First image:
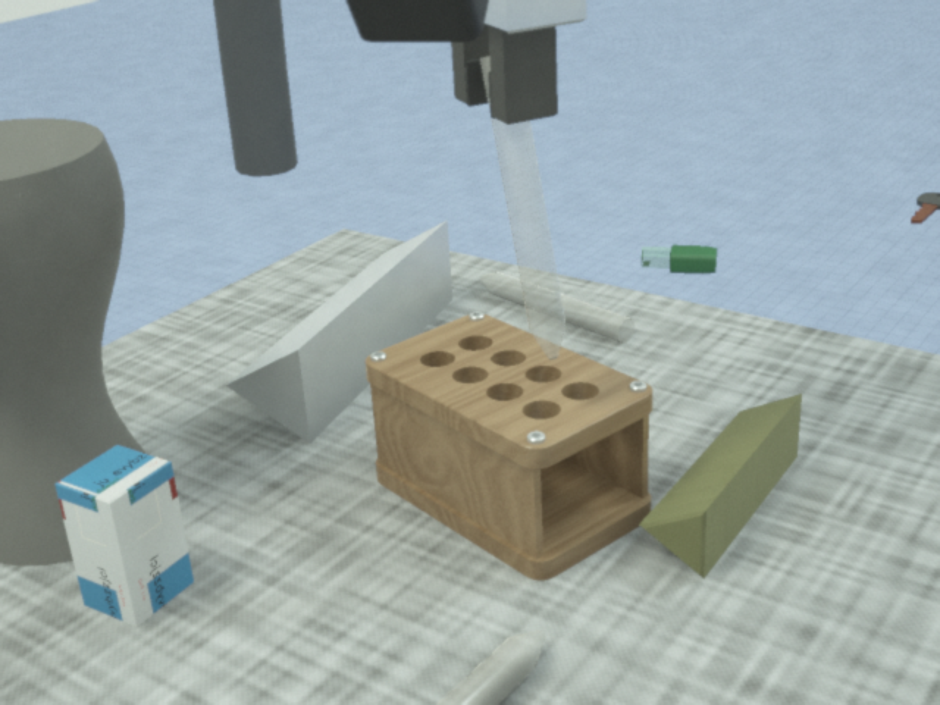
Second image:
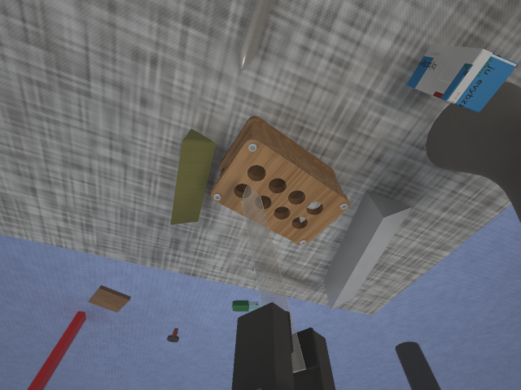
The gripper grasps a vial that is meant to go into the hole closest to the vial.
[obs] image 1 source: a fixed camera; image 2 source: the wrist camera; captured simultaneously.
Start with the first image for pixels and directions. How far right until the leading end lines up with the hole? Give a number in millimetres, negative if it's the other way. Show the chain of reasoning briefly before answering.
Leading end at (553,358), hole at (541,409)
Gap along the axis ≈ 20.5 mm
Pushed straight in, it lands at (554,413)
Its miss has a component of 13.2 px right
Scale that way ≈ 2.99 px/mm
Offset = 13.2 / 2.99 = 4.4 mm
=> -4.4

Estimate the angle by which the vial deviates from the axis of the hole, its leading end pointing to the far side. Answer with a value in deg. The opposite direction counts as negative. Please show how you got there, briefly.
If it were straight, the vial would be seen about 63° from end-on
It's seen about 79° from end-on
Its tail end leans 79 - 63 = 16° to the far side, so its leading end points to the near side
=> -16

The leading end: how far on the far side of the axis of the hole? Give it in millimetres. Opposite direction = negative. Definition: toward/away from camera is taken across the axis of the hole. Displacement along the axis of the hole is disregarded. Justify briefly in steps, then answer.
The first image: leading end at (553,358), hole at (541,409)
The second image: leading end at (248,187), hole at (256,173)
Let g be the gap along the axis, d the offset away from the first image's camera, and s the offset to the right in the first image
s ≈ 4.4 mm
In the first image it looks 16.7 mm out along the axis: 0.87 g + 0.49 d = 16.7
In the second image it looks 8.9 mm out along the axis: 0.49 g + 0.84 d + 0.22 s = 8.9
Solving: g = 20.7 mm, d = -2.6 mm
=> -2.6
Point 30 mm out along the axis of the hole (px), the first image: (538,329)
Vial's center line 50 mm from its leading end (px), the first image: (526,207)
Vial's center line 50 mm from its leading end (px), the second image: (264,257)
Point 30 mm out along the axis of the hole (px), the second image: (255,197)
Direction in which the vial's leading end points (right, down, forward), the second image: [-0.20, -0.76, 0.62]
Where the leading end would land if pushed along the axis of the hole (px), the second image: (249,171)

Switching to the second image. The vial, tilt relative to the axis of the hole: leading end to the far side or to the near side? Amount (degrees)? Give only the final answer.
Near side, 13°

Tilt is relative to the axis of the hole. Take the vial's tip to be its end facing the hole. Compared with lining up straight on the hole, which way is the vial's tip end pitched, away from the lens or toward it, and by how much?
Toward the lens, 13°
